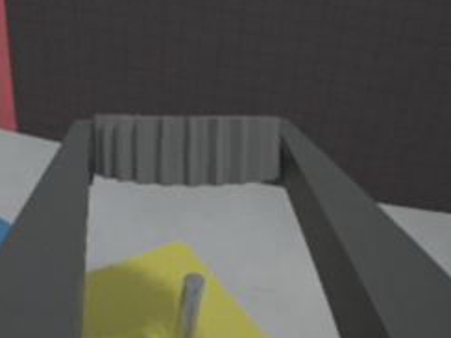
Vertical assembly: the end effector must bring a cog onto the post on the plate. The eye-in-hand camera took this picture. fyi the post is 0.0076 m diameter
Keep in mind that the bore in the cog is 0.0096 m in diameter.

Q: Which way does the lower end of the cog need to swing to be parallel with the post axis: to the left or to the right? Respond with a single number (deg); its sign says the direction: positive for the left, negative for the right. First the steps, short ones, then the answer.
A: Lower end at (186, 173)
10 mm back along its center line: (186, 139)
If it were straight, that would be at (189, 145)
The difference has a component of 3.3 px to the left
At about 3.55 px/mm, that's 3.3 / 3.55 = 0.9 mm
Its back end leans asin(0.9 / 10) = 5° that way, so its lower end points to the right
Answer: 5

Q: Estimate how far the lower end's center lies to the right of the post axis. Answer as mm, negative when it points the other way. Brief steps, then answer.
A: Lower end at (186, 173), post at (193, 280)
Gap along the axis ≈ 43.3 mm
Pushed straight on, it lands at (175, 273)
Its miss has a component of 19.5 px to the left
Scale that way ≈ 2.97 px/mm
Offset = 19.5 / 2.97 = 6.6 mm
Answer: -6.6

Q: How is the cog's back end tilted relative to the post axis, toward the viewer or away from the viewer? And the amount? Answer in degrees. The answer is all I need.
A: 31 degrees away

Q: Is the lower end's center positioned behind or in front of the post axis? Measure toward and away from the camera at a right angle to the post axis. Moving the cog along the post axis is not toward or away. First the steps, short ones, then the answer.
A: Lower end at (186, 173), post at (193, 280)
Gap along the axis ≈ 43.3 mm
Pushed straight on, it lands at (175, 273)
Its miss has a component of 5.1 px away from the viewer
Scale that way ≈ 2.2 px/mm
Offset = 5.1 / 2.2 = 2.3 mm
Answer: behind

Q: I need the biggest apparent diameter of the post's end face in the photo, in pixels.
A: 23

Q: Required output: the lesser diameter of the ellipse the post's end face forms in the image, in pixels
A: 17
